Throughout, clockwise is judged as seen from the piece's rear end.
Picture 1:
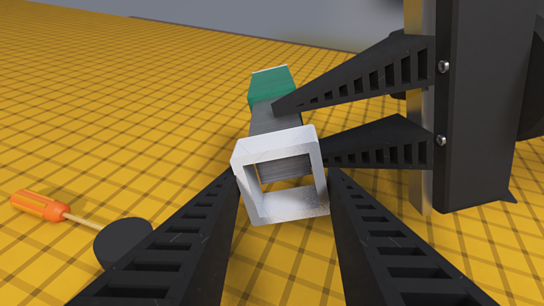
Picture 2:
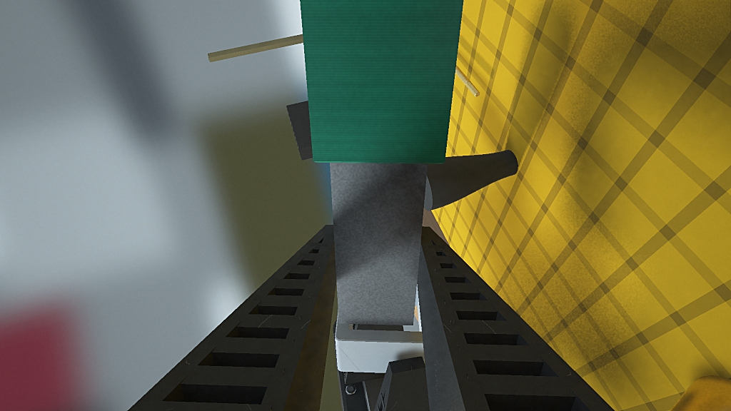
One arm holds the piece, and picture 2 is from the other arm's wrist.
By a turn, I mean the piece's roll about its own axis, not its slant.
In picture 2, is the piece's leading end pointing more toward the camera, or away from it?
Toward
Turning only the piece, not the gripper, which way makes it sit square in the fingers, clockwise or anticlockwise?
Clockwise
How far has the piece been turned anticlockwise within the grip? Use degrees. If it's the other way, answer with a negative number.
13
